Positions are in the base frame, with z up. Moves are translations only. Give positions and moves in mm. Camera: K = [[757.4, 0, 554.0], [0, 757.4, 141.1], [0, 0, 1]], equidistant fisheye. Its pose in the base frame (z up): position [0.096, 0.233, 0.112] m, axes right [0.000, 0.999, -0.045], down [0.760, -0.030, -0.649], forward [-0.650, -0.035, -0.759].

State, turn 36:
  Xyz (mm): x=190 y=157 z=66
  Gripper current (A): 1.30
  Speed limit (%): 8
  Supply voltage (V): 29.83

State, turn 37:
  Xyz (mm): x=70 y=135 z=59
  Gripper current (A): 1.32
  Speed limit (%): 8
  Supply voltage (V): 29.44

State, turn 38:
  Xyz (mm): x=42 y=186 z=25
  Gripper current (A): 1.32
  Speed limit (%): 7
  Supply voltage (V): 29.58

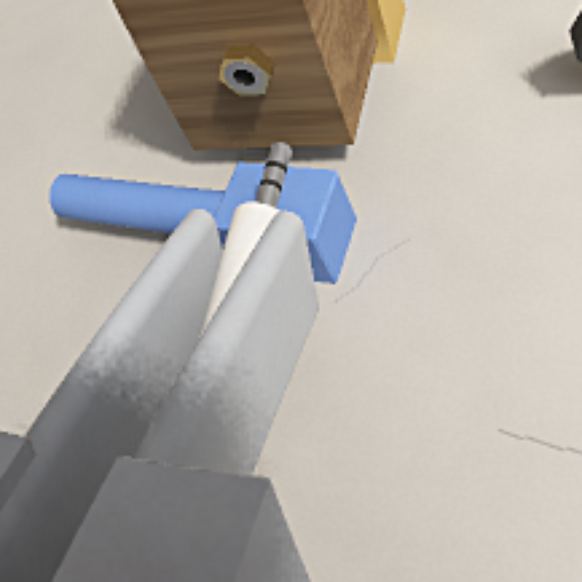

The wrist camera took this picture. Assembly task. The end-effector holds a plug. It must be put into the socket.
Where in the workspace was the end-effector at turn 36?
x=190 y=157 z=66
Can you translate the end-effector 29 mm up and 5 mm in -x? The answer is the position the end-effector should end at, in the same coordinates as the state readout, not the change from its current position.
x=37 y=186 z=54
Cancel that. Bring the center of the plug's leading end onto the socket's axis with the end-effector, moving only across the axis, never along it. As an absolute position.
x=42 y=176 z=27
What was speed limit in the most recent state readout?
7%
